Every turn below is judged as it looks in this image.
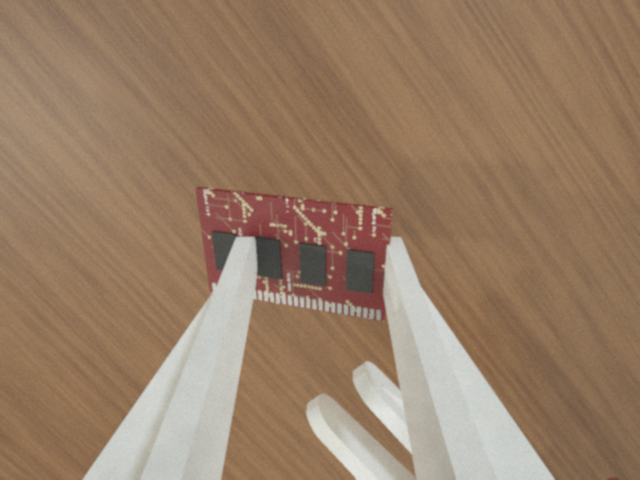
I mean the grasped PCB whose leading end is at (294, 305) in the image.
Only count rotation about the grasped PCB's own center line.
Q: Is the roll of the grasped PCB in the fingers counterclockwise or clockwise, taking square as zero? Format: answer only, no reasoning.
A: clockwise
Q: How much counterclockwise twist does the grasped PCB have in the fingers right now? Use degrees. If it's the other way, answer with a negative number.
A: -16.8
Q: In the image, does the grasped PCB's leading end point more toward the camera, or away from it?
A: away
